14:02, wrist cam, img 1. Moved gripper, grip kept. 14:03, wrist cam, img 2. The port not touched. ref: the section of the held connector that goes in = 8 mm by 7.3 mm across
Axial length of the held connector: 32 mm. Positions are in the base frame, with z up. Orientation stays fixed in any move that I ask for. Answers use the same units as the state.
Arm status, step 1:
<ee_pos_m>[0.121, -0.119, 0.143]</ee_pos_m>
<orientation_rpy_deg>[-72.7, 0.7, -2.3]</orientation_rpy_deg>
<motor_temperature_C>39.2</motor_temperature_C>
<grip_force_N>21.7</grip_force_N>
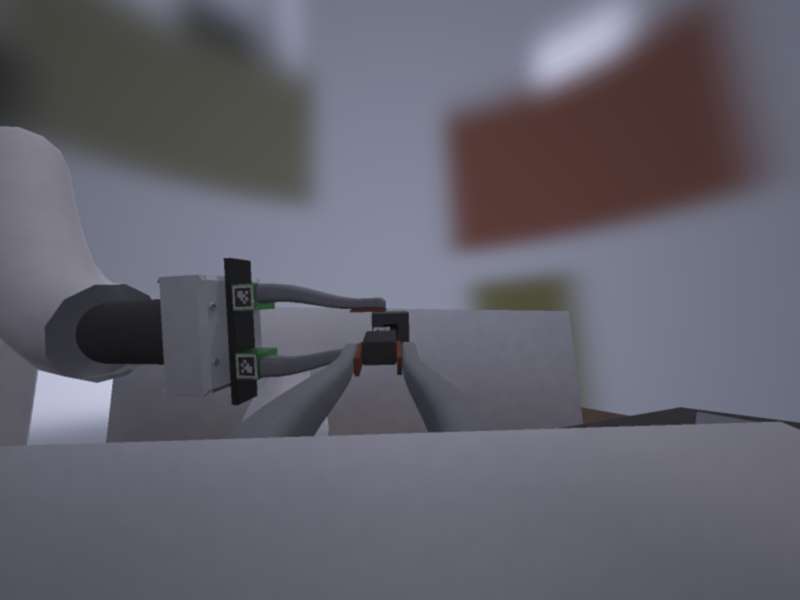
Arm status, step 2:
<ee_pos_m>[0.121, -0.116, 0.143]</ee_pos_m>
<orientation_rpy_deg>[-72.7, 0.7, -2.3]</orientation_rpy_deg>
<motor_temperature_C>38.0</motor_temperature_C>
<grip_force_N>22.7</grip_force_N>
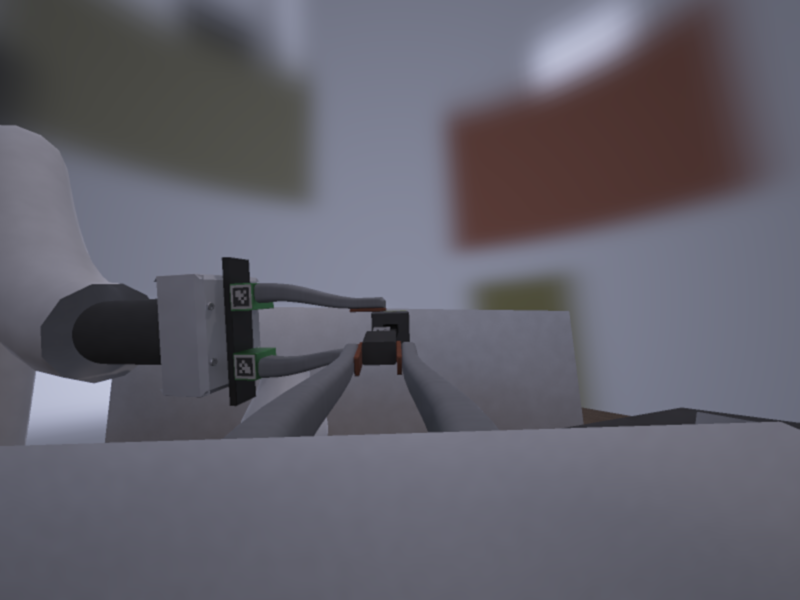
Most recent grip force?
22.7 N
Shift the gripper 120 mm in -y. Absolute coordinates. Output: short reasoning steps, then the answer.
Now at [0.121, -0.116, 0.143]
Move by [0.000, -0.120, 0.000]
x: 0.121 + 0.000 = 0.121
y: -0.116 - 0.120 = -0.236
z: 0.143 + 0.000 = 0.143
Final answer: [0.121, -0.236, 0.143]
